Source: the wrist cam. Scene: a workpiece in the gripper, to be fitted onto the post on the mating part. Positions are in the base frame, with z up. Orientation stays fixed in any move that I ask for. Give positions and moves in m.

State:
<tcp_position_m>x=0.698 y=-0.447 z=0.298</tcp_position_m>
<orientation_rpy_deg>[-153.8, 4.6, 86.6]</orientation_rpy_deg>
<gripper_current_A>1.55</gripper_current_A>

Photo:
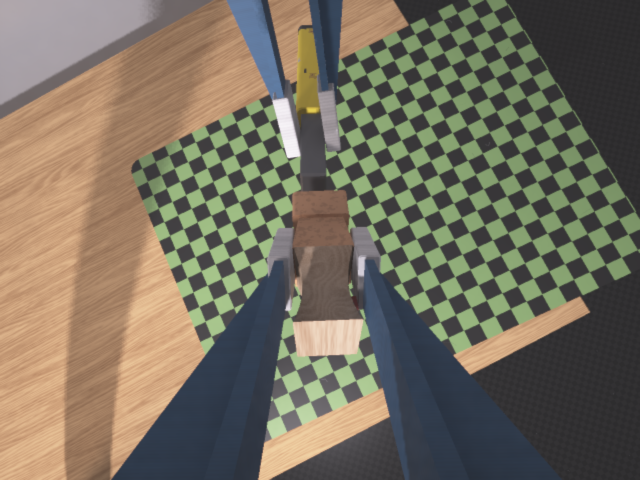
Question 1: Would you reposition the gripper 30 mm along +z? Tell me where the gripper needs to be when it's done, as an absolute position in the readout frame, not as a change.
x=0.698 y=-0.447 z=0.328
